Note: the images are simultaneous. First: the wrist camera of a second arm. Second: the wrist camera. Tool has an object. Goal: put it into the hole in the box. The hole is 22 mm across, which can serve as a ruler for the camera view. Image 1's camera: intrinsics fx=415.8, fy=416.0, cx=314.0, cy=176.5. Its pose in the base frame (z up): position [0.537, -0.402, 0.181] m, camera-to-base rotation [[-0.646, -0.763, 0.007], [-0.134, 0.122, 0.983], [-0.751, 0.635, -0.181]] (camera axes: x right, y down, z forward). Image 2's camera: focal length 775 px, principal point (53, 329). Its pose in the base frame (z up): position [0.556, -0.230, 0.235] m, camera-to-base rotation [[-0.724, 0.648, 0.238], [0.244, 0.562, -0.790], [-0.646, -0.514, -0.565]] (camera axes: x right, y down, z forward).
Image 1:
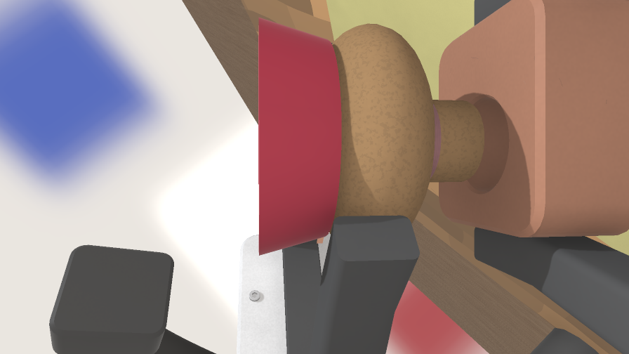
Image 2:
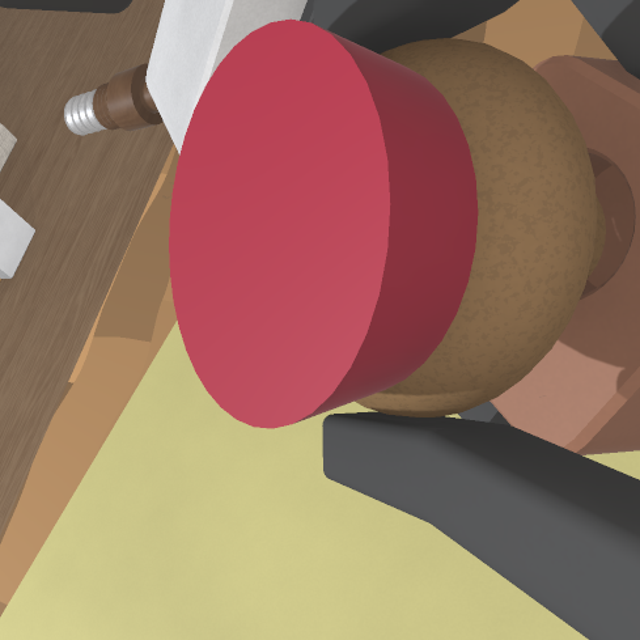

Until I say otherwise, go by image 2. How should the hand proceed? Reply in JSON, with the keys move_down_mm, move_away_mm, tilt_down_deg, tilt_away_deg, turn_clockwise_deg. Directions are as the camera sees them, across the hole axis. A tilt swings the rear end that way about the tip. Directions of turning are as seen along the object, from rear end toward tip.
{"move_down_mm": -1.6, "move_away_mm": 1.0, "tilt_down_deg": 0, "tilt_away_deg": 0, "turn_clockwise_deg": 0}

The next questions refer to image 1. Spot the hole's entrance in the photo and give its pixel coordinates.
(479, 144)

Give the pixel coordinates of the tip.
(463, 141)

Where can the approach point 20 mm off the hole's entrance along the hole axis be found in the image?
(397, 143)

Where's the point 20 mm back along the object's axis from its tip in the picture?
(382, 140)

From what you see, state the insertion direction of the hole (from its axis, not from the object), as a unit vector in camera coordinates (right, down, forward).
[0.99, 0.00, 0.13]

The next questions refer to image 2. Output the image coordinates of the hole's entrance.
(557, 226)

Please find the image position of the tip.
(545, 236)

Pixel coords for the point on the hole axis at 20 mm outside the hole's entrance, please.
(447, 223)

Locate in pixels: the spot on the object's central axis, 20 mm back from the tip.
(434, 234)

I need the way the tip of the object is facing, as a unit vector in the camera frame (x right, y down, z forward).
[0.96, -0.02, 0.28]

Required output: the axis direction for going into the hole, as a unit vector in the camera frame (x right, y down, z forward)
[0.96, -0.02, 0.28]

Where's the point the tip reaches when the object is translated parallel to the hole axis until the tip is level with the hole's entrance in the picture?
(561, 237)

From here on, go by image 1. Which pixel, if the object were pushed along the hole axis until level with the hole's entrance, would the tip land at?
(475, 141)

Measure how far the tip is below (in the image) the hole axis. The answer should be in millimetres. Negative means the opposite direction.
-1
